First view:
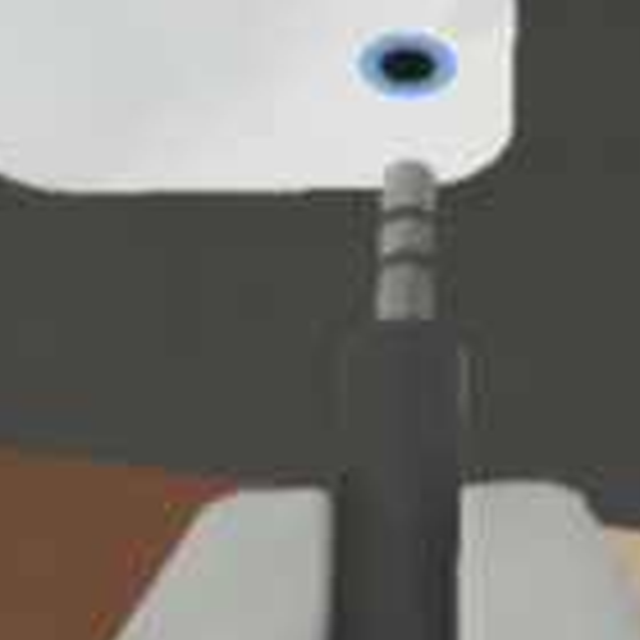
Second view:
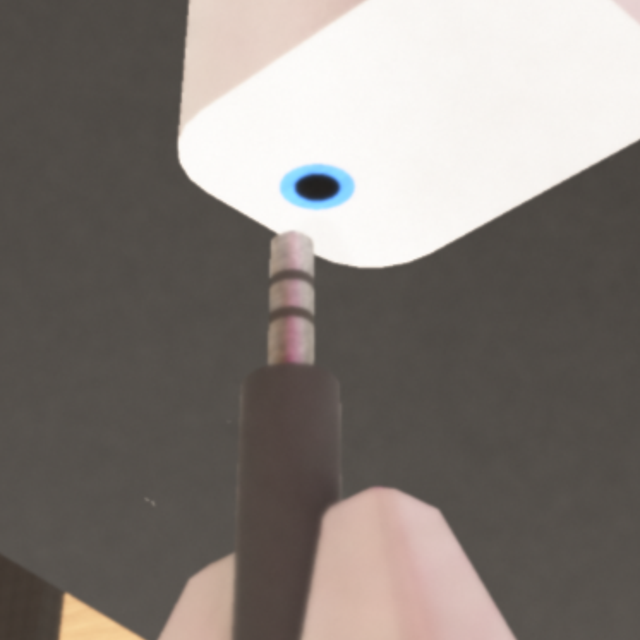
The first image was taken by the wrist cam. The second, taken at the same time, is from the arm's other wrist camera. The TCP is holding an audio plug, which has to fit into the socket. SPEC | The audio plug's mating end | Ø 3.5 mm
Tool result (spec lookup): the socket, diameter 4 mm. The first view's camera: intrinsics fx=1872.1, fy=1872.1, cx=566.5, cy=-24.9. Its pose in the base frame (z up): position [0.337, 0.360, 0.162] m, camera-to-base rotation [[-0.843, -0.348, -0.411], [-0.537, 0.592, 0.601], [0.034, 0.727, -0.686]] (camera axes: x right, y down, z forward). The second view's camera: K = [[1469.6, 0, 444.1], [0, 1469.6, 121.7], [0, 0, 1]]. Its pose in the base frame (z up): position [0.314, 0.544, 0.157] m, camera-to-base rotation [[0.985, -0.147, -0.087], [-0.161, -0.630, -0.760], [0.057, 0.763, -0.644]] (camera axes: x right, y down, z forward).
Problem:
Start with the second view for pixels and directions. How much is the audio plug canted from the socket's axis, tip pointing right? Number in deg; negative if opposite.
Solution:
0.0

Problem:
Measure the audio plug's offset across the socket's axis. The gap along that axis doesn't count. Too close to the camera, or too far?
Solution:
Too close.
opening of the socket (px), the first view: [407, 65]
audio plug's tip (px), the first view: [409, 169]
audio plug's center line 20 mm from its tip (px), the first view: [401, 438]
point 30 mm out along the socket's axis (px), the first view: [395, 463]
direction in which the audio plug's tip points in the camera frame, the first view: [-0.03, -0.73, 0.69]
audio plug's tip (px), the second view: [292, 238]
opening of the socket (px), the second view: [317, 187]
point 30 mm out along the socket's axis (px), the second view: [317, 510]
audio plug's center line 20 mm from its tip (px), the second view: [289, 459]
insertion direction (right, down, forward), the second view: [-0.06, -0.76, 0.64]
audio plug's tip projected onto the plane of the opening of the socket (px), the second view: [293, 173]
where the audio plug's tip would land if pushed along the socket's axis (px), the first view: [411, 91]
